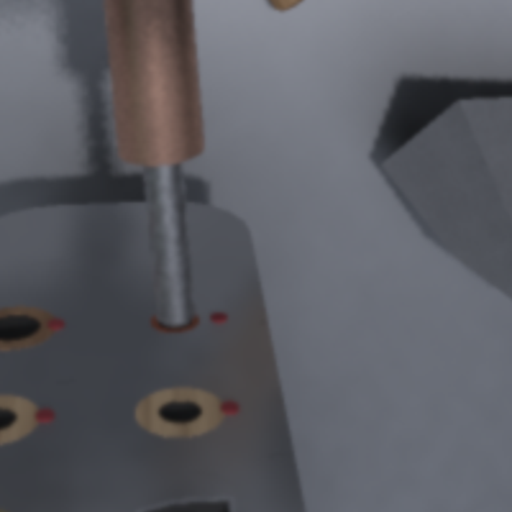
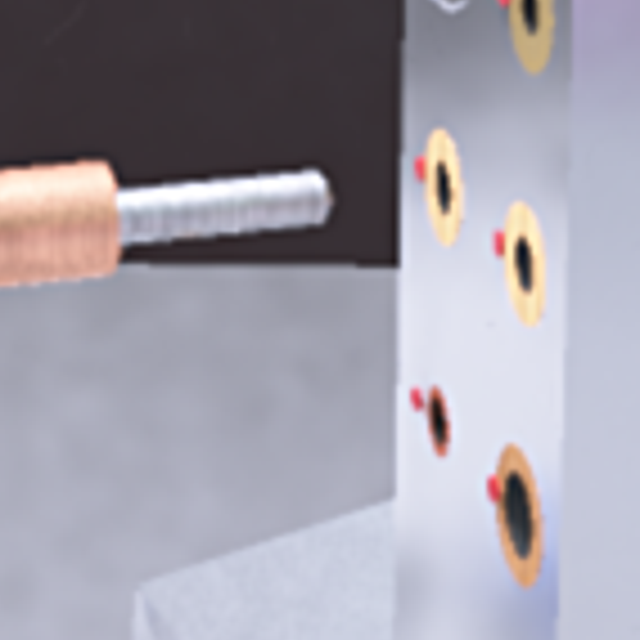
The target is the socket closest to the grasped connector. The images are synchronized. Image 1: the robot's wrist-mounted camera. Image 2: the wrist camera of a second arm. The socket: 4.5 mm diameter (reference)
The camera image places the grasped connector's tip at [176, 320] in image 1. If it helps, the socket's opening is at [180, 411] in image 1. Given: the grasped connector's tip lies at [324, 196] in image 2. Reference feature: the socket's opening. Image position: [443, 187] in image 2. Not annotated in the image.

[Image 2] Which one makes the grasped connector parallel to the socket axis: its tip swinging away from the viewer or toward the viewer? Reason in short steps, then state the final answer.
If it were straight, the grasped connector would be seen about 74° from end-on
It's seen about 72° from end-on
Its back end leans 74 - 72 = 2° toward the viewer, so its tip points away from the viewer
Final answer: Toward
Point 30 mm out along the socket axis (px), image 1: [168, 129]
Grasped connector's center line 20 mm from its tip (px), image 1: [159, 130]
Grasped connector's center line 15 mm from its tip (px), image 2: [142, 215]
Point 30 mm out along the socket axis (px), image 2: [76, 217]
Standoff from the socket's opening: 10.0 mm
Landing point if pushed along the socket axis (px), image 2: [443, 187]
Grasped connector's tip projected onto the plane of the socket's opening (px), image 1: [180, 412]
